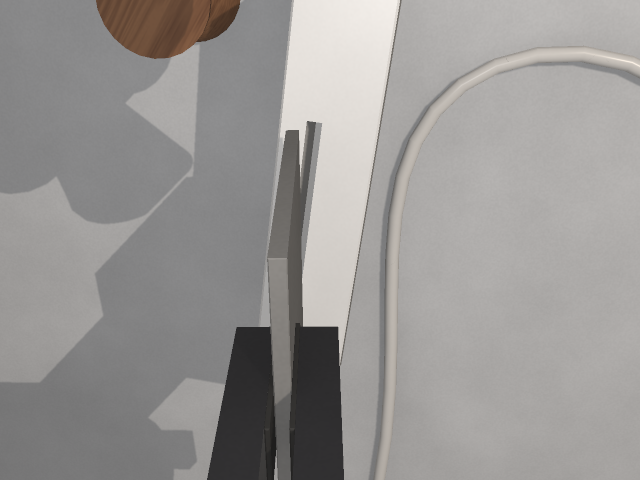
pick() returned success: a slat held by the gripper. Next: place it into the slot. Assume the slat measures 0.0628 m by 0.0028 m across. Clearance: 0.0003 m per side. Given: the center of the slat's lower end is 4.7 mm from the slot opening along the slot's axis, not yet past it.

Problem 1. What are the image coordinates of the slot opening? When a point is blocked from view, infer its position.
(298, 249)
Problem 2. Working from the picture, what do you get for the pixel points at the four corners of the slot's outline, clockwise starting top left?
(306, 120), (322, 123), (291, 359), (278, 357)
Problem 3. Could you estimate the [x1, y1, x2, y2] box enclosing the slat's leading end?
[285, 129, 303, 364]
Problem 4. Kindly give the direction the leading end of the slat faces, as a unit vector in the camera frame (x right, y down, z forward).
[0.00, -0.46, 0.89]
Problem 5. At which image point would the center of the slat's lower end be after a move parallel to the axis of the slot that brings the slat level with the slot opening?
(298, 249)
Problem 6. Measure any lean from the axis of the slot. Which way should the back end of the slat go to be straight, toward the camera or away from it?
Toward the camera, by 2°.
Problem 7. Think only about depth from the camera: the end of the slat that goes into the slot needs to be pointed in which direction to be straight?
Away from the camera
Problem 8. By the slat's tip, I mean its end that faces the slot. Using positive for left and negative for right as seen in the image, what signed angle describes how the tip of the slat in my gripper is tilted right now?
8°
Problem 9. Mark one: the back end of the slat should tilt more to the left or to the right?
left
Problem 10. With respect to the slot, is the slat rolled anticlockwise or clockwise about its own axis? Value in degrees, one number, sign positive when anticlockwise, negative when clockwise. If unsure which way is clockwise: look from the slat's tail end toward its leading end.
+7
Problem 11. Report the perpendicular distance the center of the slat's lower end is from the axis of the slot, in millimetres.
0
